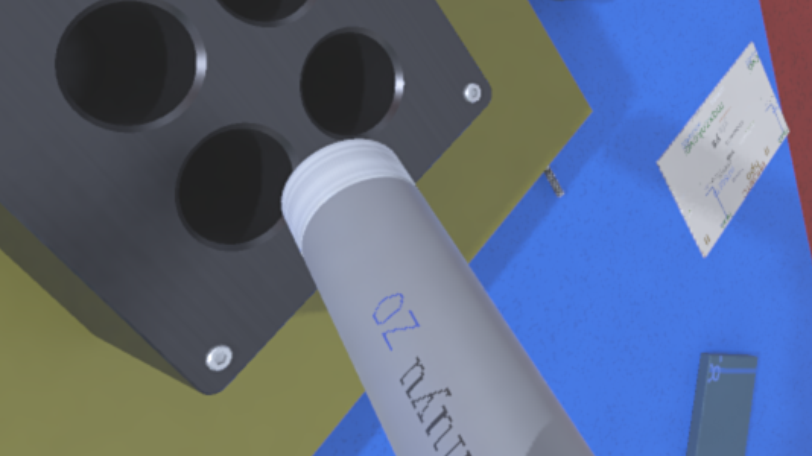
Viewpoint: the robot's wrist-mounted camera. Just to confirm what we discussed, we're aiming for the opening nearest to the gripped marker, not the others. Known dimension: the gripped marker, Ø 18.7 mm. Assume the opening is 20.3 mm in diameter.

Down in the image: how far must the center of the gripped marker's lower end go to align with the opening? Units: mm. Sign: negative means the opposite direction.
2.8
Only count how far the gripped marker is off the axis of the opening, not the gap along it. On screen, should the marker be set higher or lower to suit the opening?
lower
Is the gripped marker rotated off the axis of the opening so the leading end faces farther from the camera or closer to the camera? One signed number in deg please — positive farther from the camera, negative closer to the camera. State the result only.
1
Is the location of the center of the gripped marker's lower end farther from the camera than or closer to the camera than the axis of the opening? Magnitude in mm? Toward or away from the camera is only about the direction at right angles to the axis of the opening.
farther, 2.1 mm
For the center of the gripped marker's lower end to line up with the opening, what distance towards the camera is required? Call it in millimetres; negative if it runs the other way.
2.1
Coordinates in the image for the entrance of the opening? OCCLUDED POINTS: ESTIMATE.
(241,186)
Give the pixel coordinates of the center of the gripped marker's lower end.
(341,185)
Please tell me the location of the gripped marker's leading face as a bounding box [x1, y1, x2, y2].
[286, 141, 393, 228]
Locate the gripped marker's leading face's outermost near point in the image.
(293,176)
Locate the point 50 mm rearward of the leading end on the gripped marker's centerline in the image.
(477,426)
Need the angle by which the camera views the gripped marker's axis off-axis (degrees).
41°
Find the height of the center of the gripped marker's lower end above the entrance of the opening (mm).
27.8 mm
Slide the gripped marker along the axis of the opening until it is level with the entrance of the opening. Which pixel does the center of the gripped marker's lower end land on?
(257,172)
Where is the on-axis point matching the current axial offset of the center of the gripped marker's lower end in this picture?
(325,201)
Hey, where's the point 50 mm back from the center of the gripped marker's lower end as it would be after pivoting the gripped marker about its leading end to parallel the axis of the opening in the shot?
(562,220)
